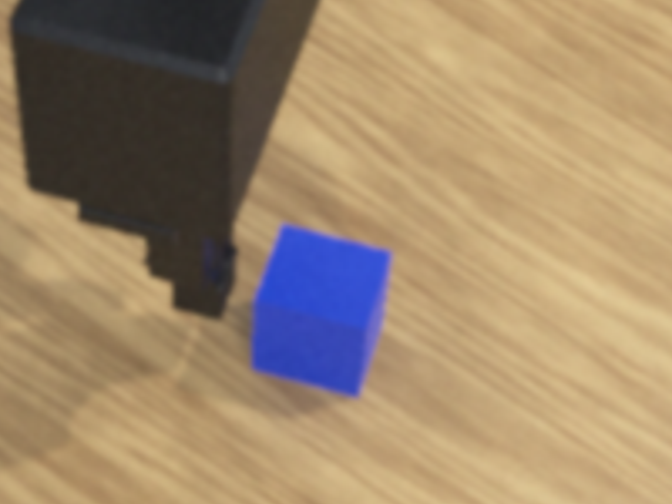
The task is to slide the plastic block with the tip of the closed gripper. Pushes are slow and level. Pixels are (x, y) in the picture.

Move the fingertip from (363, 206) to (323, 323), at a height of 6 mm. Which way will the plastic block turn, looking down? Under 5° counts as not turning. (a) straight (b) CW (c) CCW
a
